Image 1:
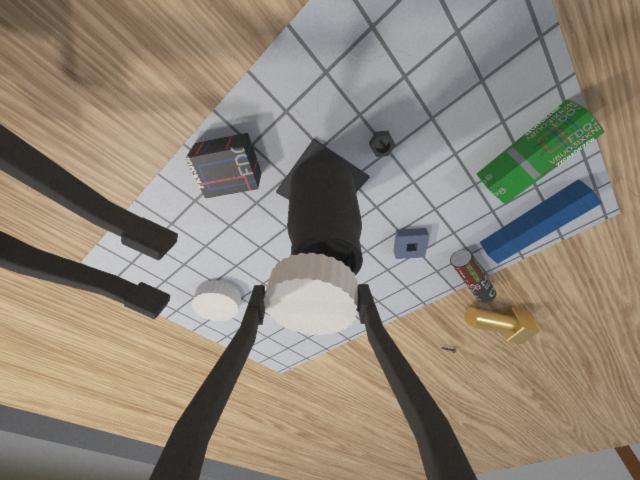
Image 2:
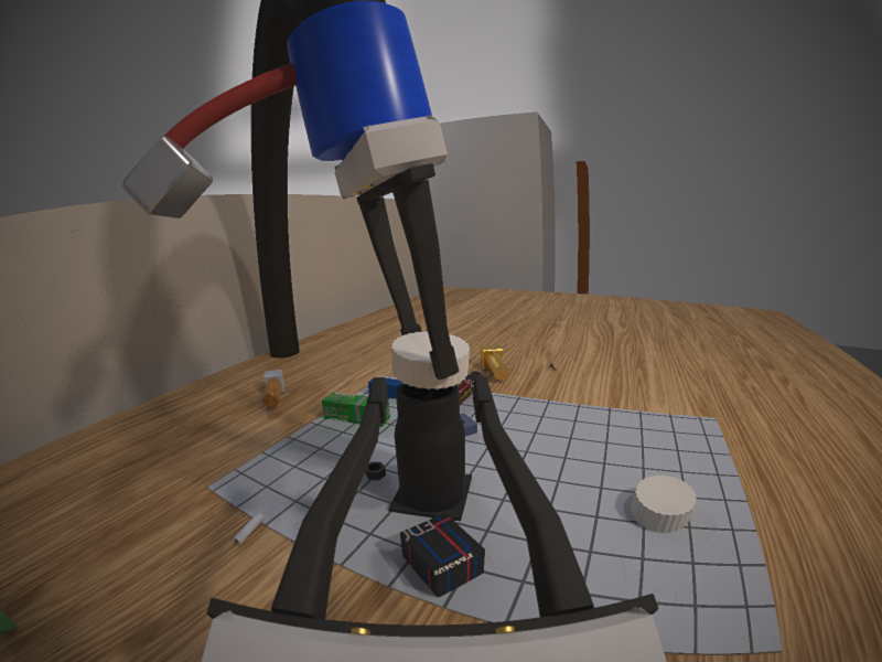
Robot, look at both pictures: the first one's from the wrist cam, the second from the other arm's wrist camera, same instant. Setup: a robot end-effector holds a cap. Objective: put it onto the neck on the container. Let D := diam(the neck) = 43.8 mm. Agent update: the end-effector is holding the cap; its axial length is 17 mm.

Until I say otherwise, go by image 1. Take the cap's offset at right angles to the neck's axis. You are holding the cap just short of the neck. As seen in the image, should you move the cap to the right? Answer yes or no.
Yes
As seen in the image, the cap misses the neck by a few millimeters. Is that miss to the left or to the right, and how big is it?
To the left, 8 mm
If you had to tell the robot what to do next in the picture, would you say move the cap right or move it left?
I'd say move it right.
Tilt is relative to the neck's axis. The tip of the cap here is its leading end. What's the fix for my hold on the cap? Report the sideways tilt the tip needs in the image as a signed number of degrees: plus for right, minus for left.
-7°
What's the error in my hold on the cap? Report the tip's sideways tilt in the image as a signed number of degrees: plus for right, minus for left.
7°
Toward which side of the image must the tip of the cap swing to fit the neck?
Left
